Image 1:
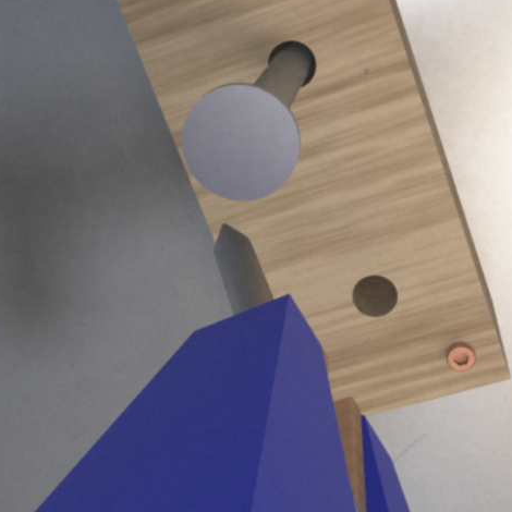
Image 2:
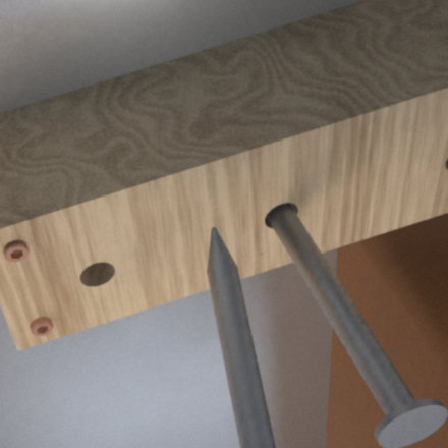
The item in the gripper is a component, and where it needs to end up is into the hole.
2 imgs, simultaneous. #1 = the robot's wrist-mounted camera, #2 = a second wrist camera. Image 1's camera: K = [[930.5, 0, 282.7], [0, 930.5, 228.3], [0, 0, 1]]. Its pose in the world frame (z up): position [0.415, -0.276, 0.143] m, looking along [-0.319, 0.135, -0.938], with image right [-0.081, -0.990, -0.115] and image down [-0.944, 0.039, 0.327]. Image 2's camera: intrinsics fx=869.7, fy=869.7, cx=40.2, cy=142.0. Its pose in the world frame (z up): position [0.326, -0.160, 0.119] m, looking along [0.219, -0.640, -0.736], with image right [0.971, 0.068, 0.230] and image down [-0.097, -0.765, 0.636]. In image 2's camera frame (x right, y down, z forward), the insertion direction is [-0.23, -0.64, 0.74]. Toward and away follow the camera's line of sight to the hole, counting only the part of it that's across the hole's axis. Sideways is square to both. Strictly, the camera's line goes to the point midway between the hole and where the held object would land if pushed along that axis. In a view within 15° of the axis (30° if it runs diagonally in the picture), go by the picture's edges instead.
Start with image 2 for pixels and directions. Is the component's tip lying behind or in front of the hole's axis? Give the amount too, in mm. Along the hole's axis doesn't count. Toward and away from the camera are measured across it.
In front, 10.4 mm
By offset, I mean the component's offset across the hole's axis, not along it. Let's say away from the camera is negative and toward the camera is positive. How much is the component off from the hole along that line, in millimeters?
+10.4 mm
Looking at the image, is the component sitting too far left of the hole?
No
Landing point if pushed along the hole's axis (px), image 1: [235, 204]
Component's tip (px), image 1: [224, 225]
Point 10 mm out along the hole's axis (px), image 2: [114, 321]
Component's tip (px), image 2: [213, 228]
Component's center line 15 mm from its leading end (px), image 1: [244, 281]
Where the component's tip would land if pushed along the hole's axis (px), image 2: [192, 188]
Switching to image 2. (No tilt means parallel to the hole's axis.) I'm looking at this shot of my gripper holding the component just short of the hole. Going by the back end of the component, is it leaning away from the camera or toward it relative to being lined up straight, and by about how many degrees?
Away from the camera, 14°
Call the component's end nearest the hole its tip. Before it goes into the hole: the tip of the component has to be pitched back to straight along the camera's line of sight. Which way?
Away from the lens
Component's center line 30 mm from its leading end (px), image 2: [254, 429]
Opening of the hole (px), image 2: [97, 274]
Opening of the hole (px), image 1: [374, 296]
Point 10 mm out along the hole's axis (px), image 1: [373, 327]
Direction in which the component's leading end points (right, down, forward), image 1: [-0.21, -0.41, 0.89]
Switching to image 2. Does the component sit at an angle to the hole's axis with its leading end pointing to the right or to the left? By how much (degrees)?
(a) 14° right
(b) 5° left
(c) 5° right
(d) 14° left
a
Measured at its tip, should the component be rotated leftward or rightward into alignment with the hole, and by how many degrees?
Leftward, 14°
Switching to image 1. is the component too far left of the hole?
yes
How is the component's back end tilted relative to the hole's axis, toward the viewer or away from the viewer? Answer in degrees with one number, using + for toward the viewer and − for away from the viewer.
-1
